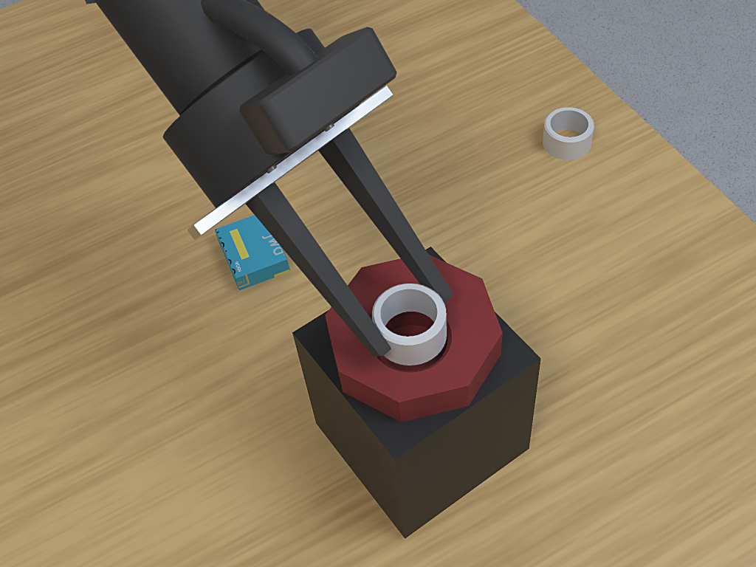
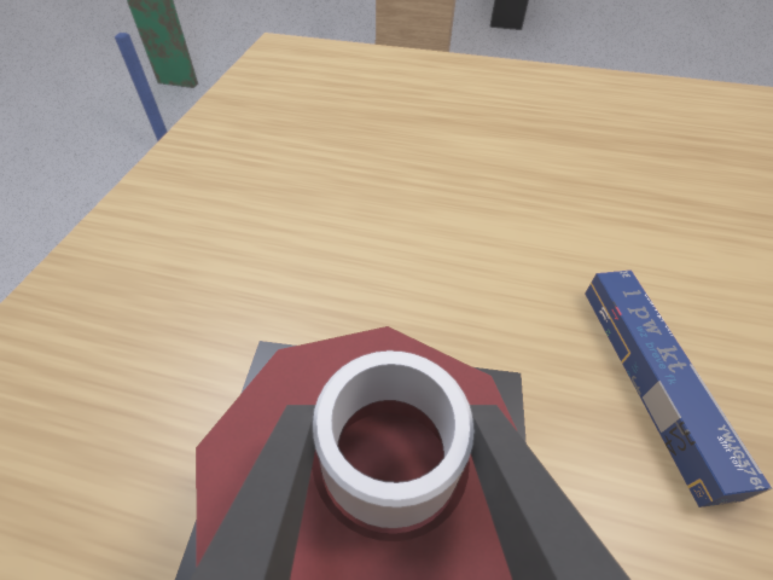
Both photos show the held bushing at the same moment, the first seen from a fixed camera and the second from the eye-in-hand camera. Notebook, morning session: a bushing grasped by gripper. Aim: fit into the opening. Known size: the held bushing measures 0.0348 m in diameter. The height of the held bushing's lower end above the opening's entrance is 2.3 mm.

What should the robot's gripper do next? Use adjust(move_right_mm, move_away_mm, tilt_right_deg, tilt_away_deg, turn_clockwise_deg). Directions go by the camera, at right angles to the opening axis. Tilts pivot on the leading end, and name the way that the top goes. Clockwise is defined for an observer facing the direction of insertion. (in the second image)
adjust(0.0, 0.2, 0, 0, 0)
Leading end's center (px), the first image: (410, 334)
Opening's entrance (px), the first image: (410, 337)
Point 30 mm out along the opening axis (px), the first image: (408, 302)
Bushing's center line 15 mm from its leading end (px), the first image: (409, 317)
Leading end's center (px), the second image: (390, 449)
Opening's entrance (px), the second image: (390, 452)
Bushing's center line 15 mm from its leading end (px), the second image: (392, 425)
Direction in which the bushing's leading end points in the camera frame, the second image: [0.00, 0.64, 0.77]
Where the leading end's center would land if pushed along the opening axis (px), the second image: (390, 453)
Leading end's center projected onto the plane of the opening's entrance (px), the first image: (410, 336)
